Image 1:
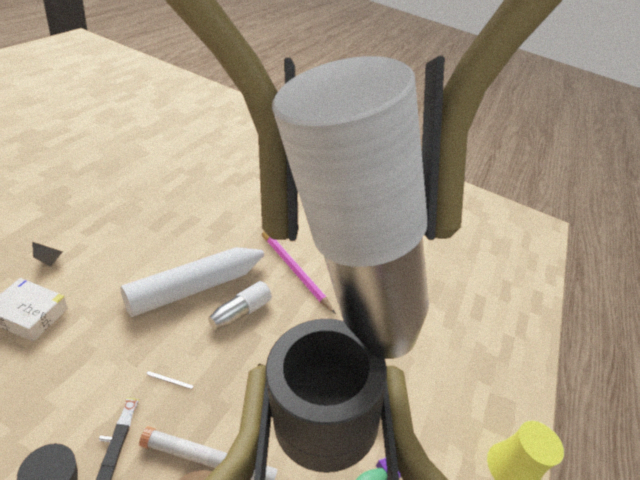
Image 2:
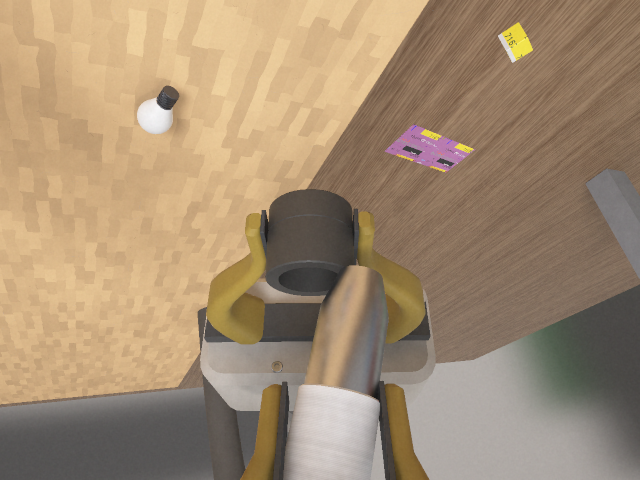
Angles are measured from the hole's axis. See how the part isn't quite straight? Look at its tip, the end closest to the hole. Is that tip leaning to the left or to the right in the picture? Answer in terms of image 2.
Right
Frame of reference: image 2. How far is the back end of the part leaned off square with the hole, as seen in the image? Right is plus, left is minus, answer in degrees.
-12°
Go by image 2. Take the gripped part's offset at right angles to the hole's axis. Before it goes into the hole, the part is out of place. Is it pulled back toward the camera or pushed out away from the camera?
Pulled back
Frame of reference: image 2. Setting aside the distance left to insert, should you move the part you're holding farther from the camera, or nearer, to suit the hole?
Farther
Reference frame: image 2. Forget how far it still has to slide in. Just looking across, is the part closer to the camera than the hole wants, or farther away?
closer
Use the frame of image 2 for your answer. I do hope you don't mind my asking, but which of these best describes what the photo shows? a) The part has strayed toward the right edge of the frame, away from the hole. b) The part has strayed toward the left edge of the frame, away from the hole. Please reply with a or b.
a
